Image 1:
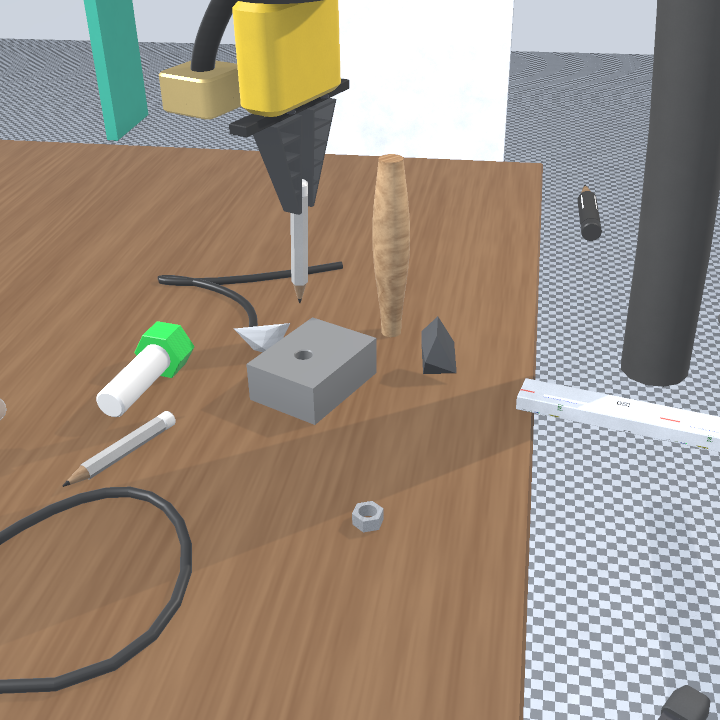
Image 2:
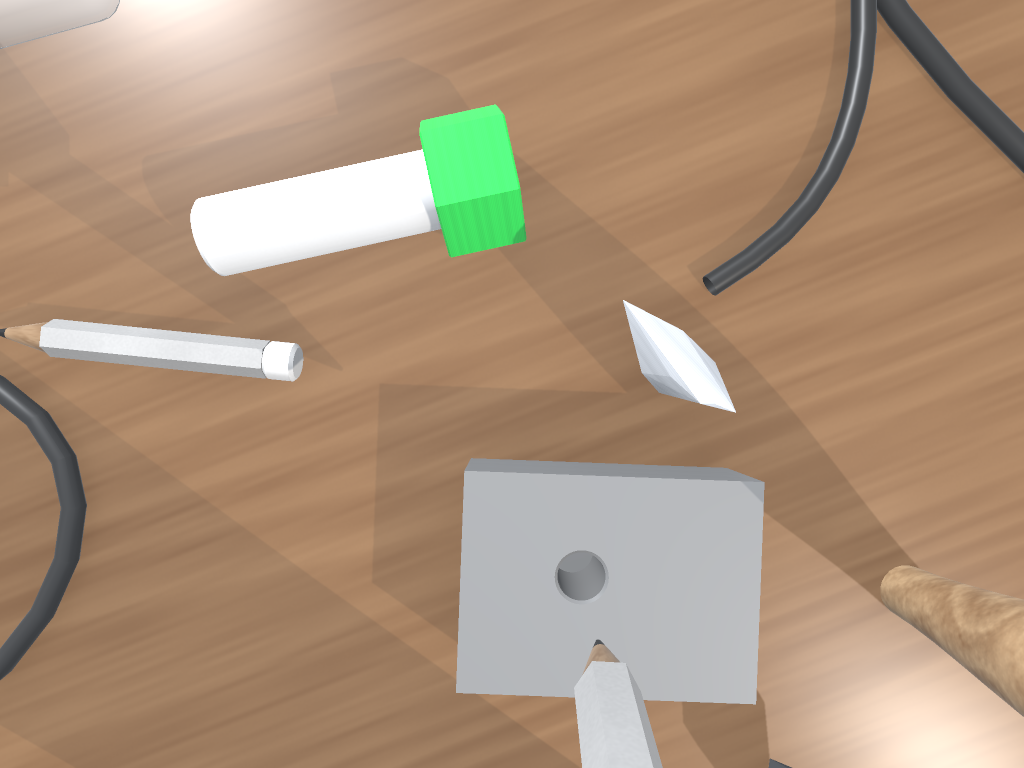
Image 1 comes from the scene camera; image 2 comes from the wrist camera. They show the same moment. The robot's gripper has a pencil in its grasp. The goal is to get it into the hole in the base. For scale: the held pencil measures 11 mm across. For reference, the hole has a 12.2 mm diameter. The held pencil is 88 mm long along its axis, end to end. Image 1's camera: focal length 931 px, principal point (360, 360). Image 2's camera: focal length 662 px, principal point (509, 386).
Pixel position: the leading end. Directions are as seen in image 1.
(299, 302)

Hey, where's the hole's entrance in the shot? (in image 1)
(303, 354)

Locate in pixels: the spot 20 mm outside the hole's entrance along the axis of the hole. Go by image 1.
(302, 329)

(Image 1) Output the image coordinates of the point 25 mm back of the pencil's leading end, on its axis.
(299, 270)

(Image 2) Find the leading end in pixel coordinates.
(598, 642)

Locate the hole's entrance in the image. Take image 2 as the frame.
(581, 577)

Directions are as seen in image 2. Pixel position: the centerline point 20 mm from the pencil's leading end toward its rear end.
(609, 701)

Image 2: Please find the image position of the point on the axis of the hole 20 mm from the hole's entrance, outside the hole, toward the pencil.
(591, 603)

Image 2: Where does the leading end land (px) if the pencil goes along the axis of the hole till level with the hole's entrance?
(576, 578)

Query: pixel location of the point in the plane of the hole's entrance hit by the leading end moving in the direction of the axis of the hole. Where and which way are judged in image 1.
(303, 355)

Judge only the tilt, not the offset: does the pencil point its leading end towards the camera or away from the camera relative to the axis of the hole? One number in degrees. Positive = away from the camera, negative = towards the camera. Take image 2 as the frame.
-4

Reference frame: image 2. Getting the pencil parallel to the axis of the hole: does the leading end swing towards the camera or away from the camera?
away

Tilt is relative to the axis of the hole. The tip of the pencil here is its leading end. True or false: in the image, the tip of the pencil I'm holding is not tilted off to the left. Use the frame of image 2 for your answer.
True

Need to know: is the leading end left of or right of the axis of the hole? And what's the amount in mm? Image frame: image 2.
1.4 mm left

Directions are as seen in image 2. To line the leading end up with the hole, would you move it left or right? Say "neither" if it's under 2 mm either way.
neither
